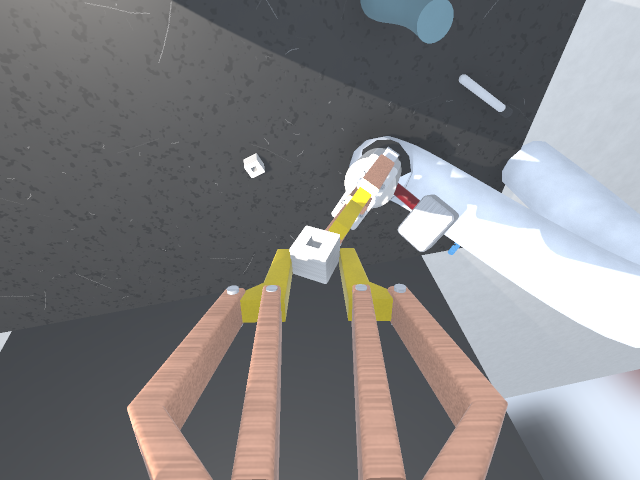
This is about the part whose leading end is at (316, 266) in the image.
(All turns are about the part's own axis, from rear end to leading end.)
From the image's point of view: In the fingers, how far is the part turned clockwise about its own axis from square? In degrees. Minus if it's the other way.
24.7
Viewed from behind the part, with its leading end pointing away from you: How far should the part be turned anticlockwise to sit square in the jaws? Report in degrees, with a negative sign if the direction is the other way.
24.7
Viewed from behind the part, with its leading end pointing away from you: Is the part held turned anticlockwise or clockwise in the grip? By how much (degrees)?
Clockwise, 24.7°
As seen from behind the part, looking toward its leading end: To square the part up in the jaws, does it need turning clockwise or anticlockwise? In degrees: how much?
Anticlockwise, 24.7°
